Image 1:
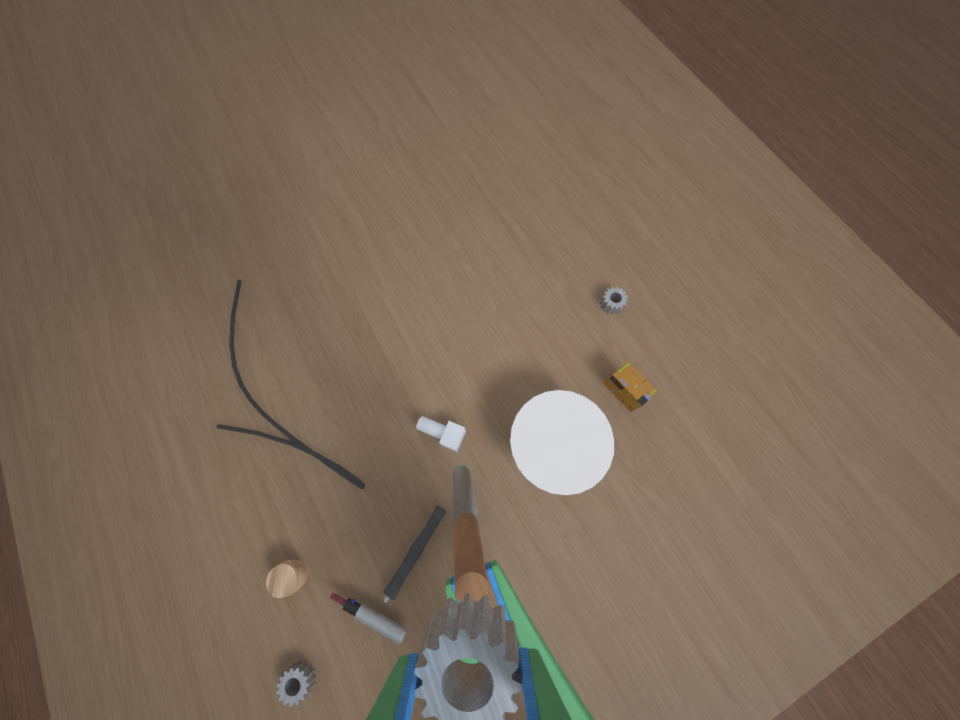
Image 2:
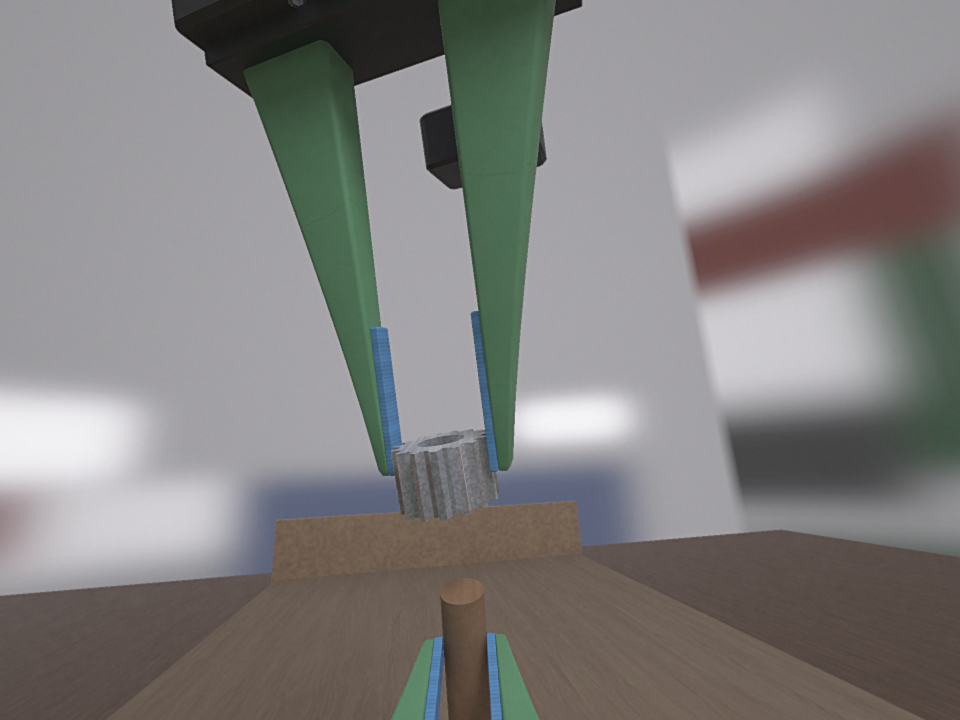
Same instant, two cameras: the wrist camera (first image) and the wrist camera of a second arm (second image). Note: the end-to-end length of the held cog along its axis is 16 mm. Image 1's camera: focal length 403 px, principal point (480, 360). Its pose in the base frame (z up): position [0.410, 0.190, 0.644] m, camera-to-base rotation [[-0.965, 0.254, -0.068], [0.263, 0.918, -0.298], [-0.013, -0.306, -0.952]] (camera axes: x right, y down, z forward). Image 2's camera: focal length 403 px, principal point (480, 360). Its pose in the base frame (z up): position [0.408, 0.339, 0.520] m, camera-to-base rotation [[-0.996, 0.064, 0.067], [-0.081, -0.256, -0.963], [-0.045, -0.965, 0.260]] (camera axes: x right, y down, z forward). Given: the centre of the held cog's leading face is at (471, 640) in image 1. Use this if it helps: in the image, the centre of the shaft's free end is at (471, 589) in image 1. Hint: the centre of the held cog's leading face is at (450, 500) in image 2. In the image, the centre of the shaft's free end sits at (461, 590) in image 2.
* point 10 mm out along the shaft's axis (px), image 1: (473, 606)
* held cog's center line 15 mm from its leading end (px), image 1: (467, 681)
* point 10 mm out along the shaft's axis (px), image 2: (459, 553)
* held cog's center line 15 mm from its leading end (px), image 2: (441, 444)
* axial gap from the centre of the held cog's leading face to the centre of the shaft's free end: 25 mm
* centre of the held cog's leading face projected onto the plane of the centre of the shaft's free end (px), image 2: (456, 592)
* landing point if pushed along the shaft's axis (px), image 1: (468, 592)

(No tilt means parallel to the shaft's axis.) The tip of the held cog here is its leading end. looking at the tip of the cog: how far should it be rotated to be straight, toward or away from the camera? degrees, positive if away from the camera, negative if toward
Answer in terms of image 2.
+3°

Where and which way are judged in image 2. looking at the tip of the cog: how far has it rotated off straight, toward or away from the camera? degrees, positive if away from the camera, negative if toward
-3°

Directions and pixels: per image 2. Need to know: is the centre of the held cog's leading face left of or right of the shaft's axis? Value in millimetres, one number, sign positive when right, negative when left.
-1

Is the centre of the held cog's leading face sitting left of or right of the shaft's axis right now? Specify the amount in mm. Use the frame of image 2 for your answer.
left, 1 mm

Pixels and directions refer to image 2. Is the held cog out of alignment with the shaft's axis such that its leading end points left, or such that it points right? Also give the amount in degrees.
right, 5 degrees

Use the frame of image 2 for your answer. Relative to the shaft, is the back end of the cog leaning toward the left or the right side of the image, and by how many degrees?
Toward the left side, 5 degrees

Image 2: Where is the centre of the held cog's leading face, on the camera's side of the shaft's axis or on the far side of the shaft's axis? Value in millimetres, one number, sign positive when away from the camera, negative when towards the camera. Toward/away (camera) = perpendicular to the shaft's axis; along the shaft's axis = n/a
0
